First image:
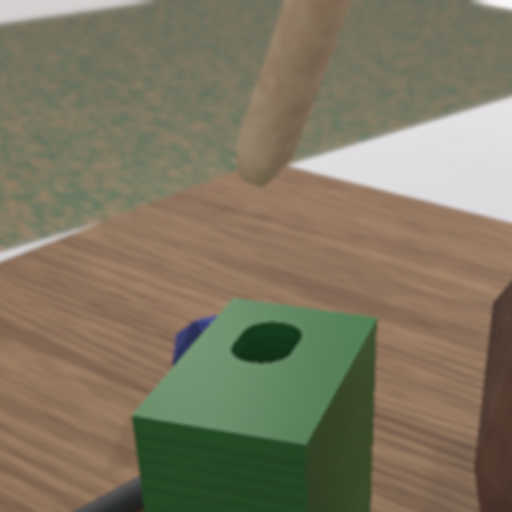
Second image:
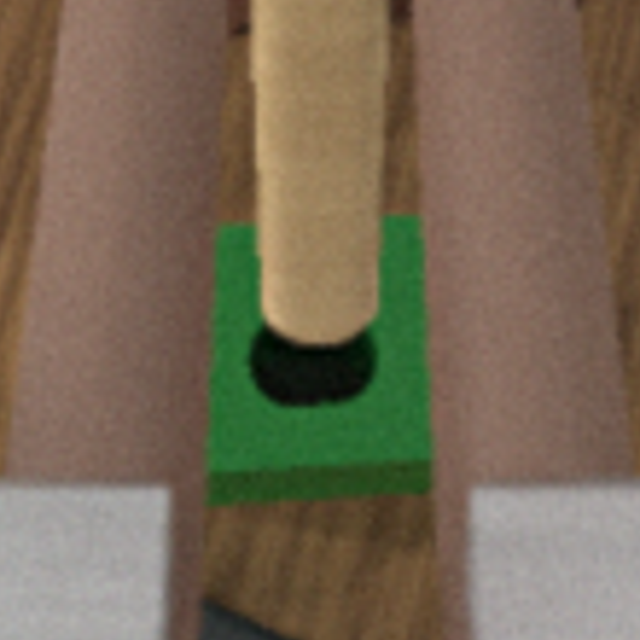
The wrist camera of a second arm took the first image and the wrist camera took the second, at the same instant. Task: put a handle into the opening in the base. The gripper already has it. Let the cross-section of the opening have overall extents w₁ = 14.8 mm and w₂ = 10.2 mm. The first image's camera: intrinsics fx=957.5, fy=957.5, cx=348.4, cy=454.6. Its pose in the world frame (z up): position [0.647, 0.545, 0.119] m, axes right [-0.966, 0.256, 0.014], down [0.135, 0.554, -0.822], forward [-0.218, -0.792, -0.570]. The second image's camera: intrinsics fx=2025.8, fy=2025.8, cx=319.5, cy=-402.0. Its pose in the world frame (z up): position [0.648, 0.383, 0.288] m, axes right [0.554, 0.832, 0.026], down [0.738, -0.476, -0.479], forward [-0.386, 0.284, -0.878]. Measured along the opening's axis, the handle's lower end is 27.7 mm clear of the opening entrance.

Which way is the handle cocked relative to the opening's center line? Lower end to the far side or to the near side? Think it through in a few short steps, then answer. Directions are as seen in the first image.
If it were straight, the handle would be seen about 72° from end-on
It's seen about 65° from end-on
Its rear end leans 72 - 65 = 7° to the near side, so its lower end points to the far side
Answer: far side
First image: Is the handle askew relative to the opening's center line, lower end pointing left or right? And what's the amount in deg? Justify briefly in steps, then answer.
Lower end at (256,175)
20 mm back along its center line: (302,46)
If it were straight, that would be at (250,31)
The difference has a component of 51.4 px right
At about 7.35 px/mm, that's 51.4 / 7.35 = 7.0 mm
Its rear end leans asin(7.0 / 20) = 20° that way, so its lower end points left
Answer: left, 20°
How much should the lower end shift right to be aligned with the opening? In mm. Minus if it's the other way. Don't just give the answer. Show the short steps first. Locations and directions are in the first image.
Lower end at (256,175), opening at (266,341)
Gap along the axis ≈ 27.7 mm
Pushed straight in, it lands at (263,341)
Its miss has a component of 3.6 px left
Scale that way ≈ 6.08 px/mm
Offset = 3.6 / 6.08 = 0.6 mm
Answer: +0.6
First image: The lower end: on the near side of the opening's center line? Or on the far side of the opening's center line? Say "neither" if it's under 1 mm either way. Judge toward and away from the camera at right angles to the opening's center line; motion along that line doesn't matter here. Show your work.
Lower end at (256,175), opening at (266,341)
Gap along the axis ≈ 27.7 mm
Pushed straight in, it lands at (263,341)
Its miss has a component of 0.5 px to the far side
Scale that way ≈ 2.86 px/mm
Offset = 0.5 / 2.86 = 0.2 mm
Answer: neither
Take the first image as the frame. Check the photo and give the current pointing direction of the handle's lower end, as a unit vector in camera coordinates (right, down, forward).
[-0.37, 0.70, 0.61]
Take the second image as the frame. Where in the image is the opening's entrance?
(313,358)
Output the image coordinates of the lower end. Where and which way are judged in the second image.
(320,323)
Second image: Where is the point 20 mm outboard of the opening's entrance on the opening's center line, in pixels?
(317,329)
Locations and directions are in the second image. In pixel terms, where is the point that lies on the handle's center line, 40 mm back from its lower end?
(320,79)
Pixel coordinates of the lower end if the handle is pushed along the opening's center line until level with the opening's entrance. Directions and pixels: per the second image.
(313,363)
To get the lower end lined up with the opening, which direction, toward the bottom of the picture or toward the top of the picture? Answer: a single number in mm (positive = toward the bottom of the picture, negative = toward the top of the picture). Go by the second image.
-0.6
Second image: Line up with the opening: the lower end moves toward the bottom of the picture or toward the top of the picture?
up
